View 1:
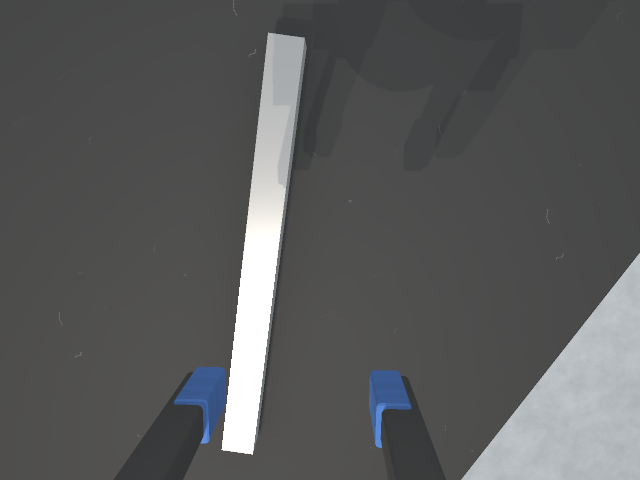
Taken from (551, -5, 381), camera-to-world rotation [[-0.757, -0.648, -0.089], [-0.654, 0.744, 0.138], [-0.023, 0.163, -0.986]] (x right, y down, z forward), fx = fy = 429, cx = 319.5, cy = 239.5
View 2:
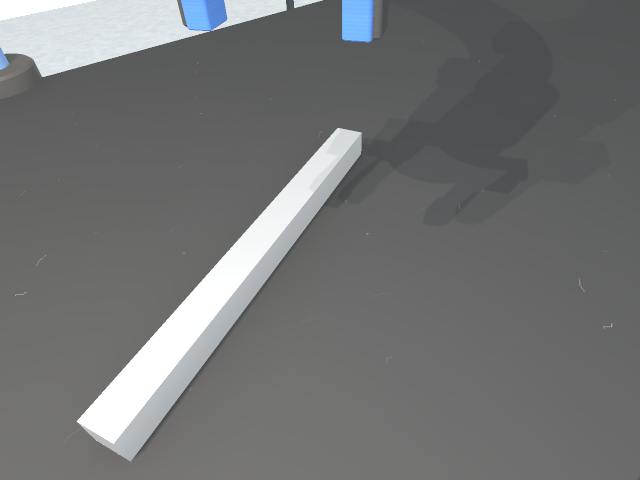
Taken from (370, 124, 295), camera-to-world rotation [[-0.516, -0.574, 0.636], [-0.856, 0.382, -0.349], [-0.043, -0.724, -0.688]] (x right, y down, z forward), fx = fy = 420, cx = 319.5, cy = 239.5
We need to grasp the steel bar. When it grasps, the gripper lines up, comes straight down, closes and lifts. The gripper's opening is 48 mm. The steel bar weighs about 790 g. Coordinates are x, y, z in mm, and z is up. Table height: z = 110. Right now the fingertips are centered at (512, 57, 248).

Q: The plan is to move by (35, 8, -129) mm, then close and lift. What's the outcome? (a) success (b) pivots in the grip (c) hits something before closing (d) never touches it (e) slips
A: a

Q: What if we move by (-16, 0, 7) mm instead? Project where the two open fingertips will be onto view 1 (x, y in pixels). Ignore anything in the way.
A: (259, 429) and (409, 432)

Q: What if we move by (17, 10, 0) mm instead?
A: (166, 375) and (309, 378)
